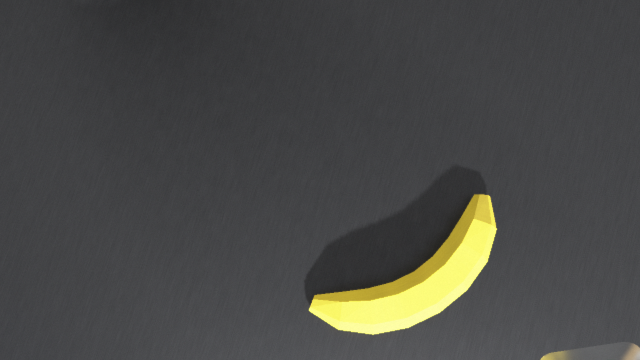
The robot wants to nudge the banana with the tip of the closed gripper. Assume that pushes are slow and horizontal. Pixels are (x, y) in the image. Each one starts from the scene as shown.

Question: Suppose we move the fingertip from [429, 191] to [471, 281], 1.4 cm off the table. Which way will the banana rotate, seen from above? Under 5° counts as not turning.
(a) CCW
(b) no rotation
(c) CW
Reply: c

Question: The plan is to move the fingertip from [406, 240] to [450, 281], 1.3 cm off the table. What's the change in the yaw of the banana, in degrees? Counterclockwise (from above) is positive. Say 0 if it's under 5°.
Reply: -22
